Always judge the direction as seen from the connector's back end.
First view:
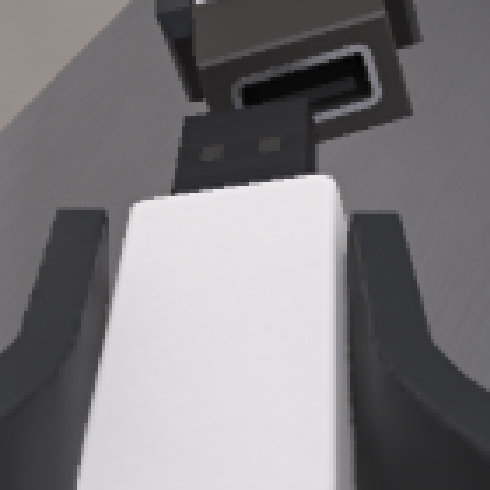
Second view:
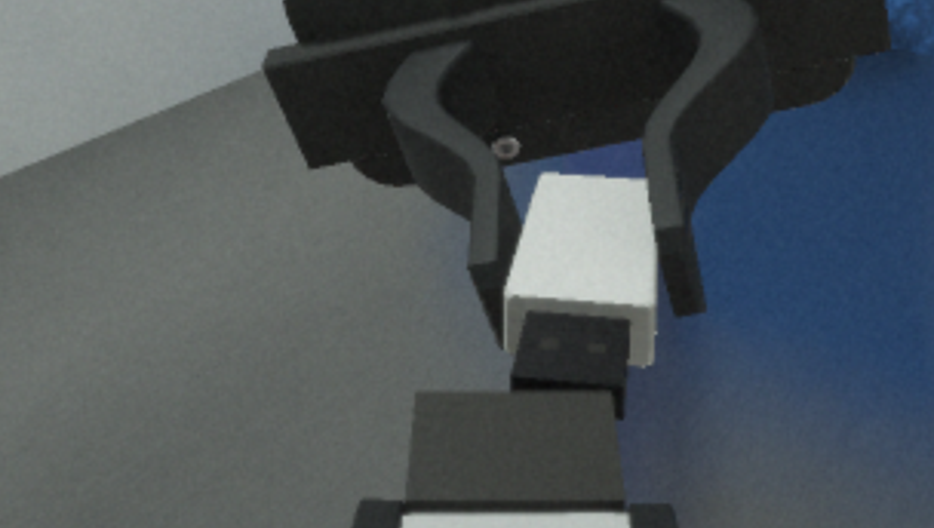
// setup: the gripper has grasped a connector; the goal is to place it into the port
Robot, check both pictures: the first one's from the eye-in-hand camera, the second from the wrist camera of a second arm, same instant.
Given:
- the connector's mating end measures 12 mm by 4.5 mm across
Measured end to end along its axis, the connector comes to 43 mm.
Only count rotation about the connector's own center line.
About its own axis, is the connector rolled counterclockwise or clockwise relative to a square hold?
counterclockwise
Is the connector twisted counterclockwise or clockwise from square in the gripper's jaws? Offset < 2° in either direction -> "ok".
counterclockwise
